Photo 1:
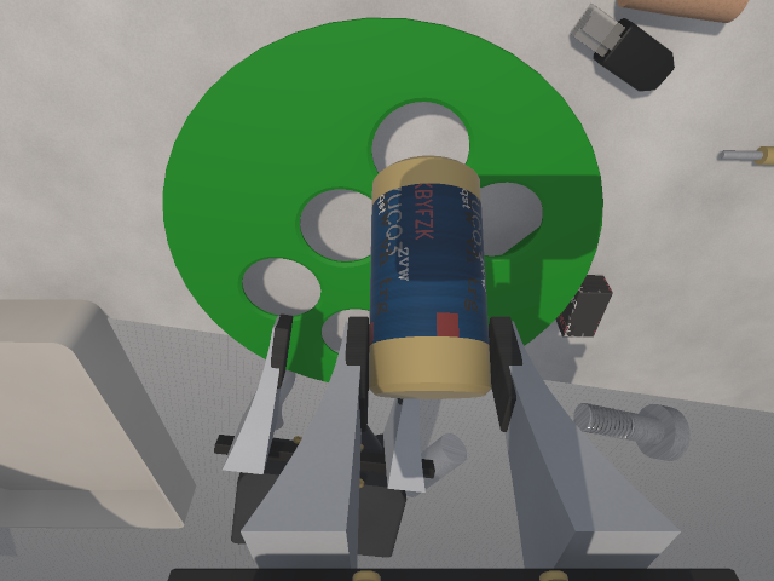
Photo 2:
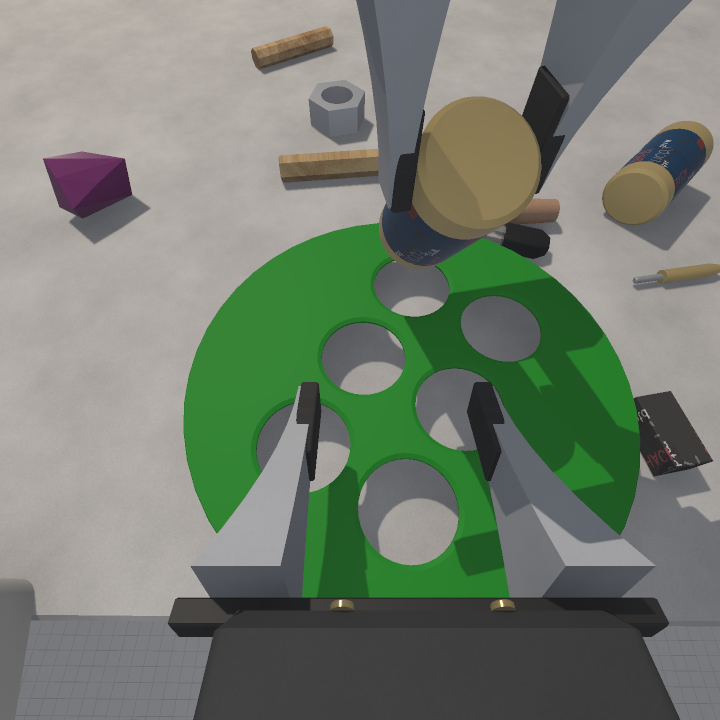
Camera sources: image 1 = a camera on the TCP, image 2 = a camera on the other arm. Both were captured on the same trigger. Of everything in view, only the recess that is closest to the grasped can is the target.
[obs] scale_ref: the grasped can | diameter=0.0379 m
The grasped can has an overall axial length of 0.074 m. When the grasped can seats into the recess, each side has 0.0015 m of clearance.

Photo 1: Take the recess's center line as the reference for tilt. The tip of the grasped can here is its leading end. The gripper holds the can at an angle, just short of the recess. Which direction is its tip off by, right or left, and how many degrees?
Right, 6 degrees
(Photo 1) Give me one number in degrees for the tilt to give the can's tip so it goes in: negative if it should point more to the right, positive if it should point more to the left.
+6°
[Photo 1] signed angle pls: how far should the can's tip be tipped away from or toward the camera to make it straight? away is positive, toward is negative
+32°
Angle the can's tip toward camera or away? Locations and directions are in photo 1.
away
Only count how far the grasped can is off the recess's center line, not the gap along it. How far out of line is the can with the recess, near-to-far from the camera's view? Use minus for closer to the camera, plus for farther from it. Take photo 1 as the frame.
-5 mm
